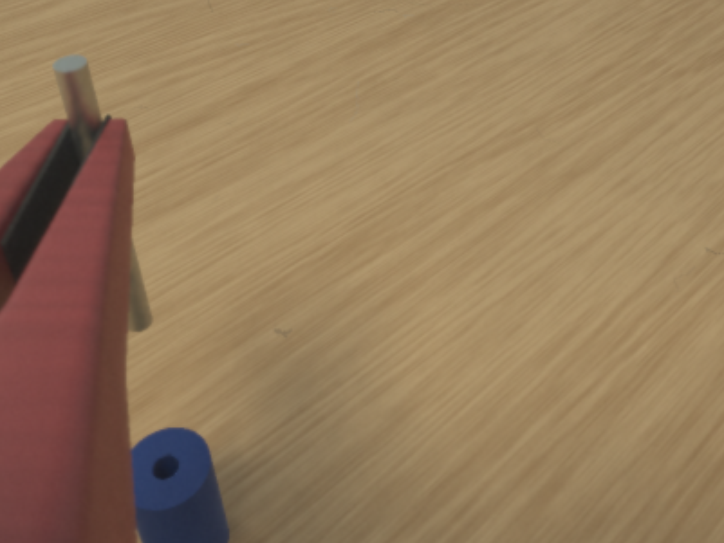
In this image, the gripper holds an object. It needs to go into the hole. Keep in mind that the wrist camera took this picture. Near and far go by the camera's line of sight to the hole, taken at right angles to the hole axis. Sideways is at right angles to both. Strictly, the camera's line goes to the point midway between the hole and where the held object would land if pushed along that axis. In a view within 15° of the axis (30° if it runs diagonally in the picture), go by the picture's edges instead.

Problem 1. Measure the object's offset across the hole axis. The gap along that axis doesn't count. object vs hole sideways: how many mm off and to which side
3 mm, right

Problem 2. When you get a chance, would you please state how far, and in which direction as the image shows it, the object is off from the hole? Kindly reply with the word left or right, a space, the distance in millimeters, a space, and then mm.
right 3 mm

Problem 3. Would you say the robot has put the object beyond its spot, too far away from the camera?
Yes
